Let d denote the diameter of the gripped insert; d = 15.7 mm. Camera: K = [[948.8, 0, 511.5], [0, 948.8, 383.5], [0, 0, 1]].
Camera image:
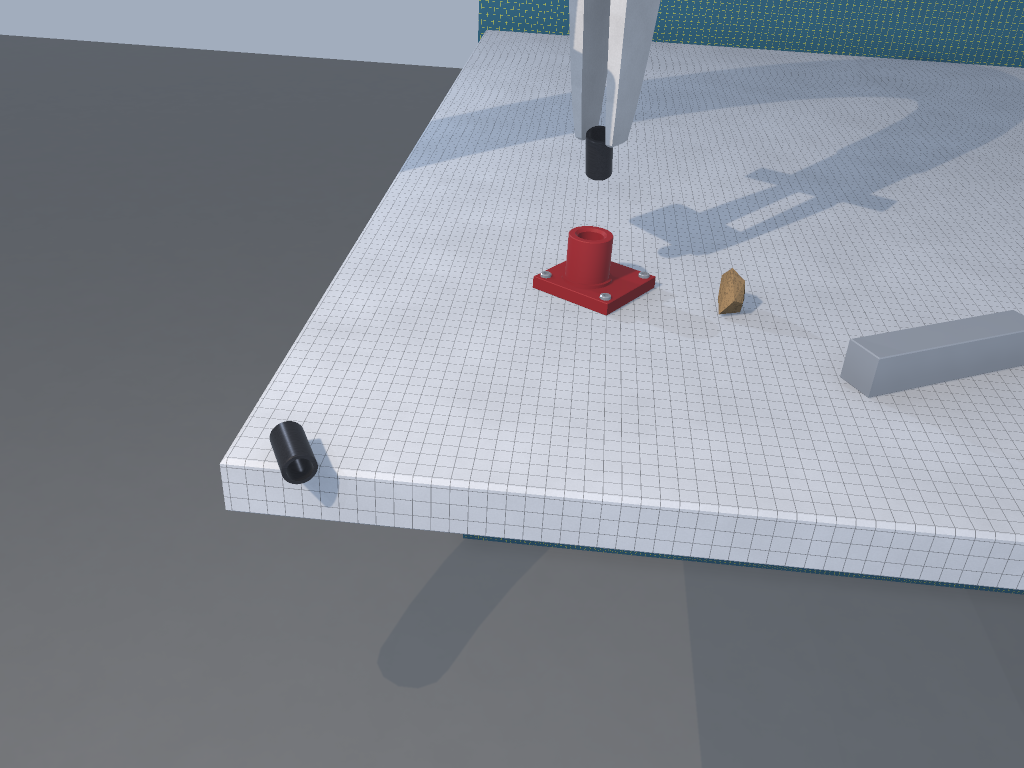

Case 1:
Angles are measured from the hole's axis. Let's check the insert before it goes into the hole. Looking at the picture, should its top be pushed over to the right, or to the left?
Right
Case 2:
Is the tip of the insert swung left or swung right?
It's swung right.
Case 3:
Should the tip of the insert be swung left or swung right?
It should be swung left.
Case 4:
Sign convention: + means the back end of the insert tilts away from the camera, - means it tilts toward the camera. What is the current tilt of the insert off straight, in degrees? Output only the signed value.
-23.0
